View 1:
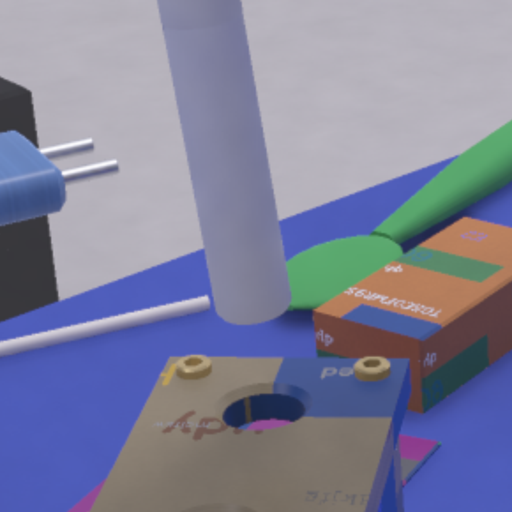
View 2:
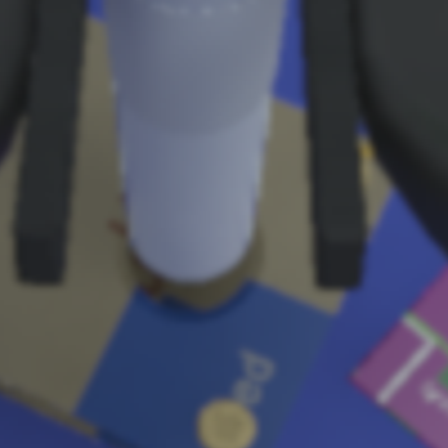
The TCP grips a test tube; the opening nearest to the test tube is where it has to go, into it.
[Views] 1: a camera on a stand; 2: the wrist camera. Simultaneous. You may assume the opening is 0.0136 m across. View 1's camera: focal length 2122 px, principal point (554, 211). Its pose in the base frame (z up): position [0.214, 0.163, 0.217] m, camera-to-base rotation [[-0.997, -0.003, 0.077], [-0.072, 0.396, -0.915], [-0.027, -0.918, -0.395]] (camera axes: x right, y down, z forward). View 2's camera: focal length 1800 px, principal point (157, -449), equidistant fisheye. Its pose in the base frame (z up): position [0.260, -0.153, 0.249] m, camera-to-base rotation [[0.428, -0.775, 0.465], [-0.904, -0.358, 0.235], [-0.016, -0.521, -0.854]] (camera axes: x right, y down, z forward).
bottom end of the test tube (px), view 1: (254, 308)
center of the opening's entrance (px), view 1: (263, 405)
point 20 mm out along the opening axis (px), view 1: (253, 295)
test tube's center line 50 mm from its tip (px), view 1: (201, 15)
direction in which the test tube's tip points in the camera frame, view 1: [0.10, 0.90, 0.42]
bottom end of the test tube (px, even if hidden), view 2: (190, 223)
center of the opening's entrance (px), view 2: (190, 250)
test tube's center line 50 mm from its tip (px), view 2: (193, 56)
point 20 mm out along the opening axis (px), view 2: (190, 218)
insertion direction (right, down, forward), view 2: [0.02, 0.52, 0.85]
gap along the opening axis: 18 mm
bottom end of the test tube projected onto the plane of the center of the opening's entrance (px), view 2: (190, 251)
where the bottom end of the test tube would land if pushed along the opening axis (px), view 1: (263, 405)
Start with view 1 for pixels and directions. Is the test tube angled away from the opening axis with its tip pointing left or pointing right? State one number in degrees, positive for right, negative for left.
4
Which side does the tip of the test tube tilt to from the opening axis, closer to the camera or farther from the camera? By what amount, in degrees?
farther, 1°
